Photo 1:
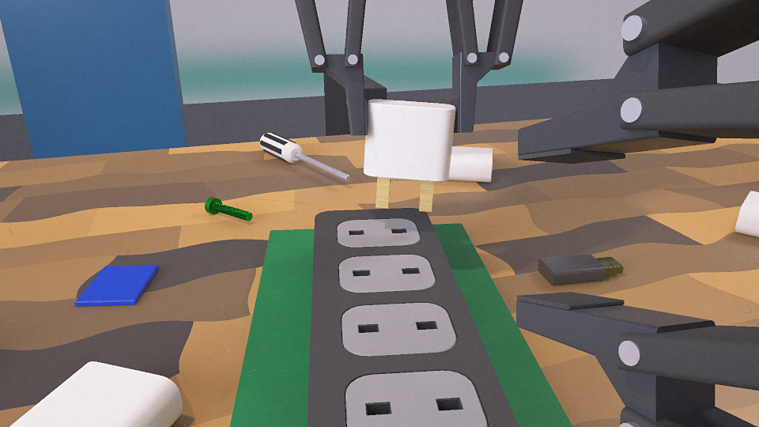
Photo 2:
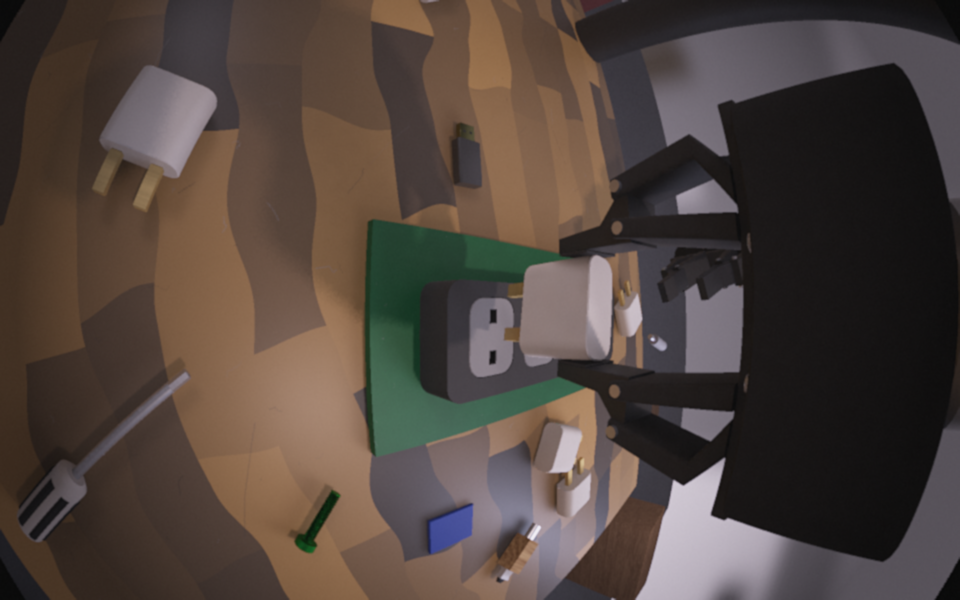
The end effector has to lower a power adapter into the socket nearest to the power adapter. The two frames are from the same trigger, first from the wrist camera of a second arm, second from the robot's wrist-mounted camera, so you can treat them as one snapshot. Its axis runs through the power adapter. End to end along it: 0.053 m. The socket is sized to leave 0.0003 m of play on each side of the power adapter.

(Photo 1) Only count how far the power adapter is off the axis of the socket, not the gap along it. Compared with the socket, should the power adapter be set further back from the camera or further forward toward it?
Further forward
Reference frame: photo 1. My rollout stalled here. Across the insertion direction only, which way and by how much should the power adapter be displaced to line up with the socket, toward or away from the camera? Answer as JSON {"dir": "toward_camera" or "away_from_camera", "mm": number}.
{"dir": "toward_camera", "mm": 2.5}
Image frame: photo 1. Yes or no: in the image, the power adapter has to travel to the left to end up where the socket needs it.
Yes
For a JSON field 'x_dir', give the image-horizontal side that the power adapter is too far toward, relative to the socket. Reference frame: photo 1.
right
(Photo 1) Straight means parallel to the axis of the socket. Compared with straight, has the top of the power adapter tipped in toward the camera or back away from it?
It has tipped 5 degrees back away from the camera.
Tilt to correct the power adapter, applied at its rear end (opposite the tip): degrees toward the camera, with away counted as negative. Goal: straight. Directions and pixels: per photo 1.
5°
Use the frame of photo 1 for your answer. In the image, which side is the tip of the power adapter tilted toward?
Left
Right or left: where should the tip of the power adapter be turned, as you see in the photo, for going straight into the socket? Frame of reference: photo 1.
right
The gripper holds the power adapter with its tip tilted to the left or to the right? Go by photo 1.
The tip is tilted to the left.
